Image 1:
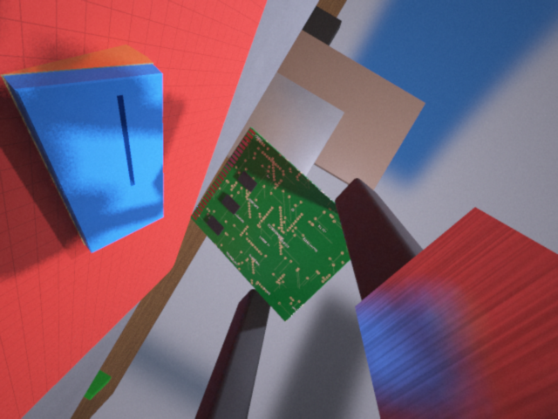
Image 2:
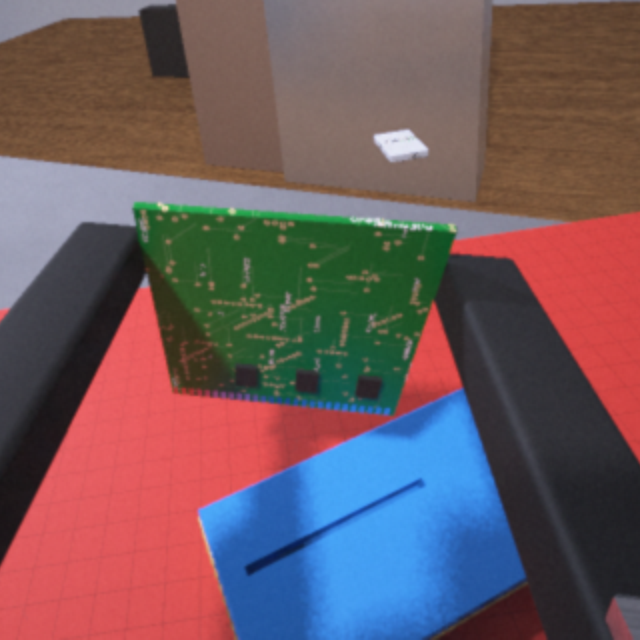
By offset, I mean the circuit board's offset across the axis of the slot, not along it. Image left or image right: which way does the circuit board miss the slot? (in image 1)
Image right

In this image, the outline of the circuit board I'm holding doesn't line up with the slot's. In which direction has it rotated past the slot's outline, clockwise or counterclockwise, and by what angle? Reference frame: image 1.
Clockwise, 29°.

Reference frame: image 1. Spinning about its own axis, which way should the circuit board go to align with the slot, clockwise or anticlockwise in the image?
It should go anticlockwise.

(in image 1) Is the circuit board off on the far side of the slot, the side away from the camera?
Yes

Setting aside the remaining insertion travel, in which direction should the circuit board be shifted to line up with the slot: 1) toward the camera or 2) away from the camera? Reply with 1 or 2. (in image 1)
1

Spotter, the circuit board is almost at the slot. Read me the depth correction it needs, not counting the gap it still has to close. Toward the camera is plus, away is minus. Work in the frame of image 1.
+2.6 mm
